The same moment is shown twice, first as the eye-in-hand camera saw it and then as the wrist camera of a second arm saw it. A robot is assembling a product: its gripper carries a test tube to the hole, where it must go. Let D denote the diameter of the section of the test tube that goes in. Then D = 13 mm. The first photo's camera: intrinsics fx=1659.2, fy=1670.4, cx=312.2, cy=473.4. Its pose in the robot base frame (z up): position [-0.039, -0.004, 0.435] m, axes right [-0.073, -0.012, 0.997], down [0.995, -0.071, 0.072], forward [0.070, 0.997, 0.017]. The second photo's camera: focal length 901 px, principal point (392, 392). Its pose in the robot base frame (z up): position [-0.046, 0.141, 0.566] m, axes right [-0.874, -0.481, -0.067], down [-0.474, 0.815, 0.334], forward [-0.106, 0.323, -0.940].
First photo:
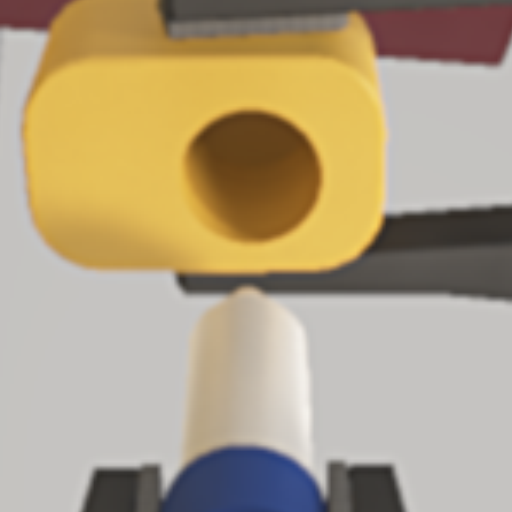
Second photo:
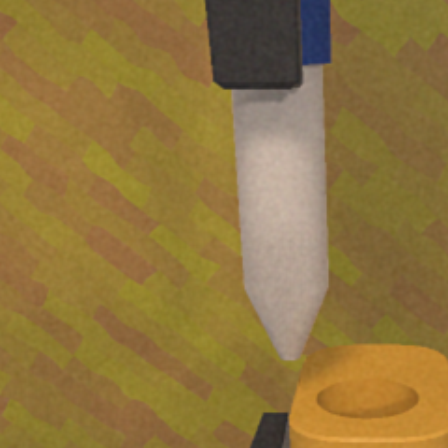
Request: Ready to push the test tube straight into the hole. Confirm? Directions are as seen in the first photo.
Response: No. Move the test tube 12.3 mm closer to the camera. Then push it straight in.
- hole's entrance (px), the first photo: (251, 178)
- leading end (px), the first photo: (247, 300)
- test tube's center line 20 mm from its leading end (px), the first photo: (246, 386)
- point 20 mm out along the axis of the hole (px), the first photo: (250, 252)
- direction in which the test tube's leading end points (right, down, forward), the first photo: [-0.03, -0.54, 0.84]
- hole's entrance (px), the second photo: (367, 397)
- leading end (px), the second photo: (290, 356)
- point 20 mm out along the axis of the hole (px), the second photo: (366, 277)
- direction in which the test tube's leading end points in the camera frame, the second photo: [0.00, 0.92, 0.38]
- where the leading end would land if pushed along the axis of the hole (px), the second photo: (291, 396)
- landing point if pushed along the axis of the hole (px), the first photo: (248, 274)
